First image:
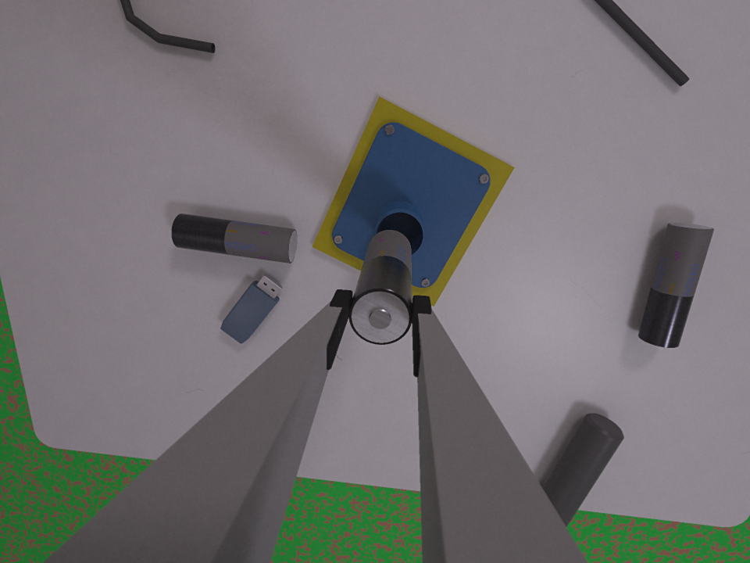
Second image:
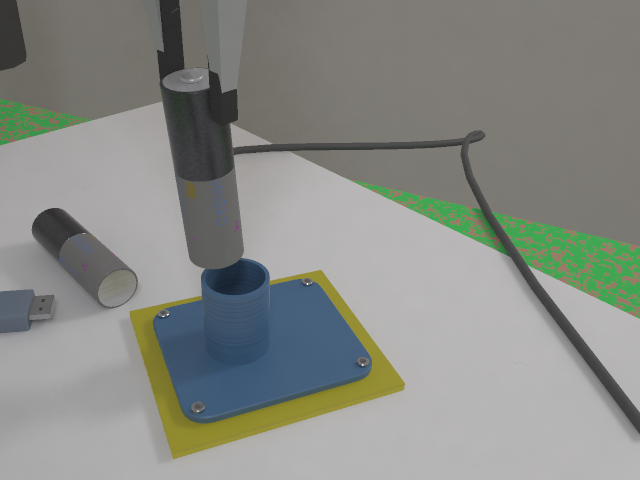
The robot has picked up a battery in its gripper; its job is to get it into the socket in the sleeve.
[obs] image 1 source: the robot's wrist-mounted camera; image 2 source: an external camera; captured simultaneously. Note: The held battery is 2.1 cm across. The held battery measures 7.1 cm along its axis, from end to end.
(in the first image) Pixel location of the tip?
(389, 250)
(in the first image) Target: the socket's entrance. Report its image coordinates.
(399, 235)
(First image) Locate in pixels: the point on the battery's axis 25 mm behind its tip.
(387, 268)
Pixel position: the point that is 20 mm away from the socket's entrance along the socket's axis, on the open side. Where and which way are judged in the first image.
(398, 244)
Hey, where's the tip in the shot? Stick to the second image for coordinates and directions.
(216, 252)
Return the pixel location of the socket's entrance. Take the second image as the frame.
(235, 276)
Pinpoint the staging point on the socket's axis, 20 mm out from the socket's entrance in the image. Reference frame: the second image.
(233, 233)
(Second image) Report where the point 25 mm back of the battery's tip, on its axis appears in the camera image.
(208, 197)
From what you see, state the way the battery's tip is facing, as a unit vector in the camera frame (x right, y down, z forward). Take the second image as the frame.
[0.02, 0.81, 0.59]
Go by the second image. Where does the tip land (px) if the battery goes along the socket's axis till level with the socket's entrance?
(217, 277)
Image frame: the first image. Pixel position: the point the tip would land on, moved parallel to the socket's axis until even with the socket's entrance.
(390, 245)
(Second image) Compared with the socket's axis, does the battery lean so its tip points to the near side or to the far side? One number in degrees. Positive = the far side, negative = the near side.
3
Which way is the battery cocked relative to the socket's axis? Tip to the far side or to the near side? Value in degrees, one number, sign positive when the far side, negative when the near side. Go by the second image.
3
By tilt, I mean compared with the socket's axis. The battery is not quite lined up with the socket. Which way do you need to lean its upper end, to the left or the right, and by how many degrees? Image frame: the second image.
To the right, 4°
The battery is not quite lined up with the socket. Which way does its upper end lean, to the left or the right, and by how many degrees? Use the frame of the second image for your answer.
To the left, 4°
